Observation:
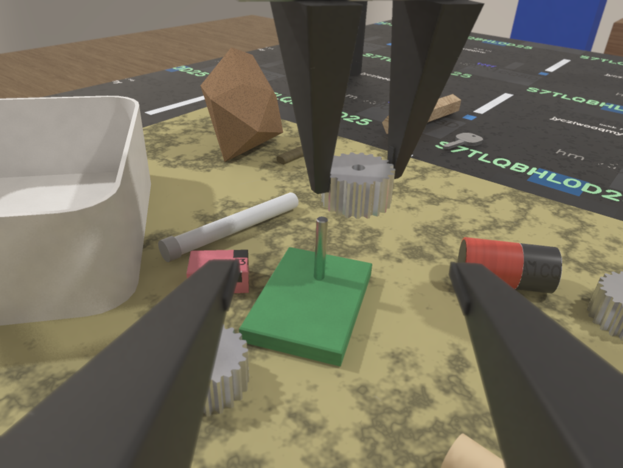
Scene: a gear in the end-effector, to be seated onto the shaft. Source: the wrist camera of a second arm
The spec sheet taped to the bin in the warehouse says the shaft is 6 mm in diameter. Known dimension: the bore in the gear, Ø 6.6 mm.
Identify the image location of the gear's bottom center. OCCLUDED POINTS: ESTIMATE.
(356, 200)
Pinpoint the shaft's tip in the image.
(322, 219)
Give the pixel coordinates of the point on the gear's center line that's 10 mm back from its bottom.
(357, 183)
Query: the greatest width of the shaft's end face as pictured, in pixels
10
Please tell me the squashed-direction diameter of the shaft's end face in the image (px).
5
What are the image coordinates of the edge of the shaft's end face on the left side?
(317, 218)
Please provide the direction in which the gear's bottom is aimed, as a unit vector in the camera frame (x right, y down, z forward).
[-0.01, 0.83, 0.55]
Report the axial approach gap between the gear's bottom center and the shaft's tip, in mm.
5.9
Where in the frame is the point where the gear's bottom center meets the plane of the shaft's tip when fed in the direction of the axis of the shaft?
(355, 210)
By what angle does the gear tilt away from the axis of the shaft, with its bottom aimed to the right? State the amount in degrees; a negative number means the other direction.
1
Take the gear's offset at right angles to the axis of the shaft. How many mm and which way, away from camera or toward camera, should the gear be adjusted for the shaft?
10.8 mm toward the camera.
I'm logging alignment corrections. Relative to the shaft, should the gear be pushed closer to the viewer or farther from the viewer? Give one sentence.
It should be pushed closer to the viewer.
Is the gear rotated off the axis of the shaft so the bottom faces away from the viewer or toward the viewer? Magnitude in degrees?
1° away
